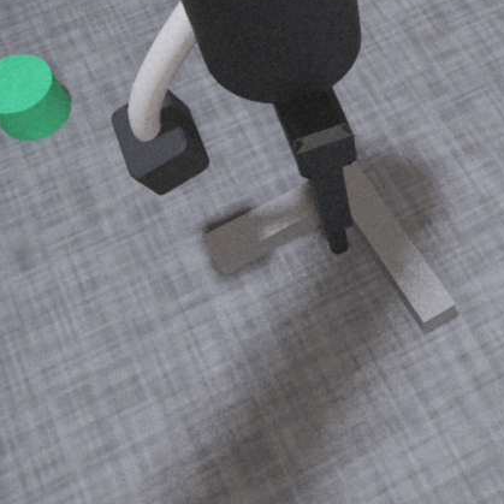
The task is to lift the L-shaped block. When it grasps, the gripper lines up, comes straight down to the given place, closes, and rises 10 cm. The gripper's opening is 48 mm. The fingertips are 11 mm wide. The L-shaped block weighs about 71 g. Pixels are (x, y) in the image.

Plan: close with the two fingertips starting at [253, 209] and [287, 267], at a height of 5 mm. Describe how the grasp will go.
It's held firmly, and lifts cleanly.
